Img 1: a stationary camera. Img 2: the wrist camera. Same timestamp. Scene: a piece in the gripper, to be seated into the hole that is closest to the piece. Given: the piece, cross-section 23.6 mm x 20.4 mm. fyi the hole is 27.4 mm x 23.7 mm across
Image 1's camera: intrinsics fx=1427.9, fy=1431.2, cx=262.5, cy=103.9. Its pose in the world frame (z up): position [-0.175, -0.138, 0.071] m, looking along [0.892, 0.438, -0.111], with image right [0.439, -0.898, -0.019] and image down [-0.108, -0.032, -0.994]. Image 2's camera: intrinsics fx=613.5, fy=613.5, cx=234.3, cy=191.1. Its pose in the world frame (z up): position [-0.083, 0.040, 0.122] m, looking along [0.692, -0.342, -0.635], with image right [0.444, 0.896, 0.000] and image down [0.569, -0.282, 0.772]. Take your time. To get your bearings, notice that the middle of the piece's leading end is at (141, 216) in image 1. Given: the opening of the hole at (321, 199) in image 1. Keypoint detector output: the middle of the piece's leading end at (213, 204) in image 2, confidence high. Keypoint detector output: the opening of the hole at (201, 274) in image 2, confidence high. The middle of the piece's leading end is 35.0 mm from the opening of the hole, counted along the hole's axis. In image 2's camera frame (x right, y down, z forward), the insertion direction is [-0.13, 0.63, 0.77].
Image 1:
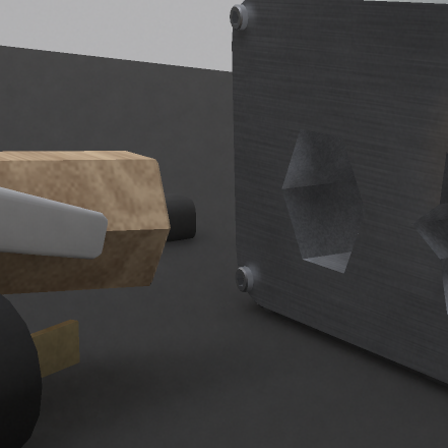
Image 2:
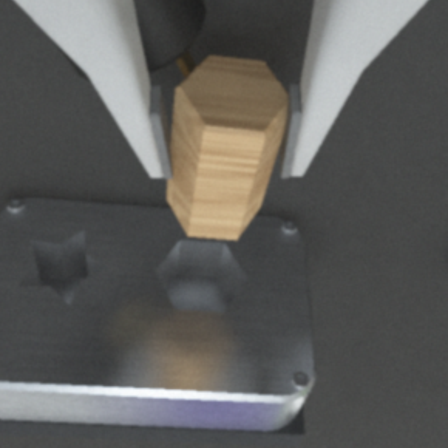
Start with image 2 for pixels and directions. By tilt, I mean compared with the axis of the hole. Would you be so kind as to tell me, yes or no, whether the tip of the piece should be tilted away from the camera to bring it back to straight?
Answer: No
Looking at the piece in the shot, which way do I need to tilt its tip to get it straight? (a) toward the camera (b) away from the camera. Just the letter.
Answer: a
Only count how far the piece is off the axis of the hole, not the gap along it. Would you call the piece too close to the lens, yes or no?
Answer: Yes
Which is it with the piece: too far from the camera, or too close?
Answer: Too close to the camera, 1 mm.
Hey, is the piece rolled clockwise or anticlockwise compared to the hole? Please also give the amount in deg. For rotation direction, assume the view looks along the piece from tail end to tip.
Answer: 0°
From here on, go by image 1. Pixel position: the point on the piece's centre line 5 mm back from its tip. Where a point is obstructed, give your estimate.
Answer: (113, 217)
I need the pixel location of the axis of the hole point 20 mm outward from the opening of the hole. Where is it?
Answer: (221, 212)
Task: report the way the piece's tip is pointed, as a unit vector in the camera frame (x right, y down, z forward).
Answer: [0.87, 0.01, 0.50]
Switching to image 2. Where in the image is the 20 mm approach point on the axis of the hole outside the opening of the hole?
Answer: (207, 235)
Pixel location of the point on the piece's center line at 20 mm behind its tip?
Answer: (223, 155)
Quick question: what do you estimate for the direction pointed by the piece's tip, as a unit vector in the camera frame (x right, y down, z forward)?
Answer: [-0.14, 0.56, 0.81]
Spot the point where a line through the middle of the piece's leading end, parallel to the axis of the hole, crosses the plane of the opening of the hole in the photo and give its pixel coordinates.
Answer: (201, 277)
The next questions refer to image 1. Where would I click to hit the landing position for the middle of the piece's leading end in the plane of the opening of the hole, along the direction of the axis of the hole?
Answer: (321, 194)
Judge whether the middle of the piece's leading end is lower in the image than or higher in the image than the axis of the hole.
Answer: Higher
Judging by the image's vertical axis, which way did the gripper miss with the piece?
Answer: Up
